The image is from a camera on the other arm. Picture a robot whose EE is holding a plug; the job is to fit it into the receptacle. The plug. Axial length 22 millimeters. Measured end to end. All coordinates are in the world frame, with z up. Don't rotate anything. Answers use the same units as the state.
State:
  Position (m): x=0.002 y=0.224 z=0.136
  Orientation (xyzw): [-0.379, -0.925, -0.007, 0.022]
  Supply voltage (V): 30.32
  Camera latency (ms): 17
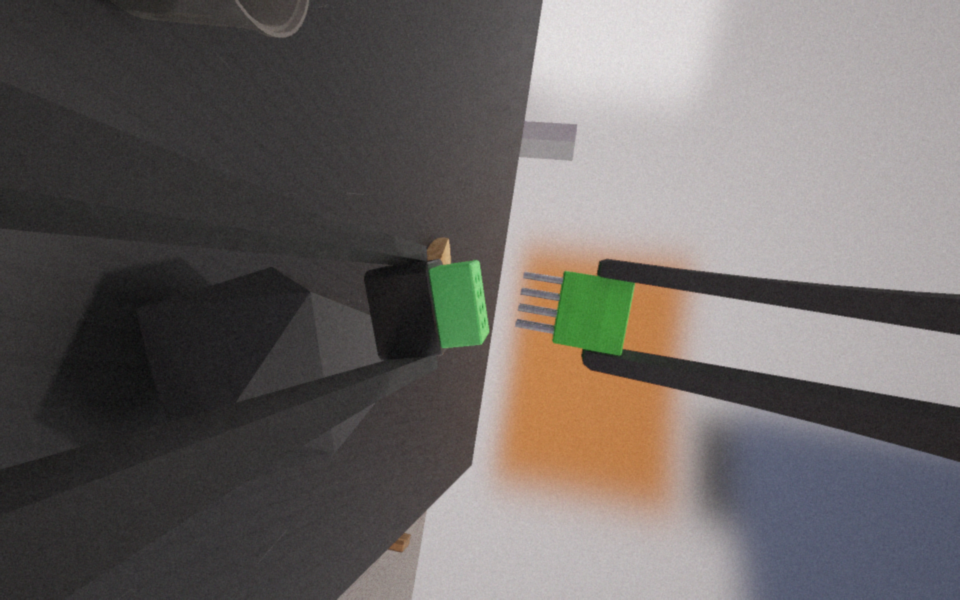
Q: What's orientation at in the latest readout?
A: [-0.379, -0.925, -0.007, 0.022]

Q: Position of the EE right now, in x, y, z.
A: x=0.002 y=0.224 z=0.136
